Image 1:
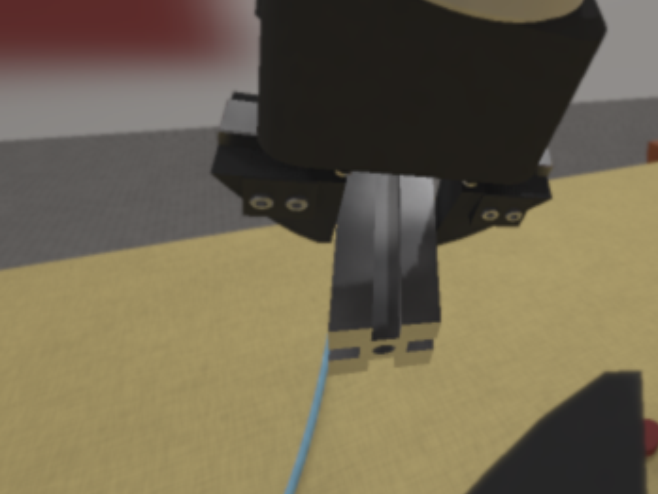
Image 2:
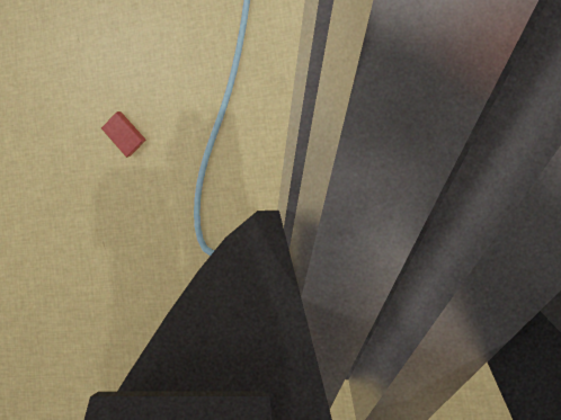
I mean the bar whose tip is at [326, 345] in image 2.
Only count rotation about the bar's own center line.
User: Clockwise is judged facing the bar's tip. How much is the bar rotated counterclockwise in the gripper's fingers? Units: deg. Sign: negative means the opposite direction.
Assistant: 5
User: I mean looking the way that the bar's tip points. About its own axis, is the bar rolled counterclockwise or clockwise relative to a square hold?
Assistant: Clockwise
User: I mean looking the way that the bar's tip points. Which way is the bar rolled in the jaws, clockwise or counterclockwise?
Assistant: Clockwise
